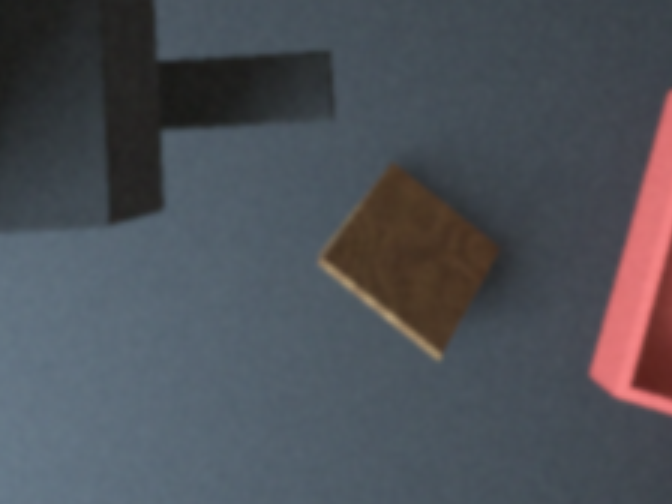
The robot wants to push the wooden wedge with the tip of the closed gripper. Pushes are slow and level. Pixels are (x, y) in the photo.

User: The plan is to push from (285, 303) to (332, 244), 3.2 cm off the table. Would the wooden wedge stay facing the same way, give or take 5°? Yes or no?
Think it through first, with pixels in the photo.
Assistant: In the photo, it goes mostly up.
The center of mass is at (401, 266). Projected to the push's height, it's at (404, 271).
The push's line passes left of the center of mass.
Pushing up, left of the center of mass, turns it clockwise.
Answer: No
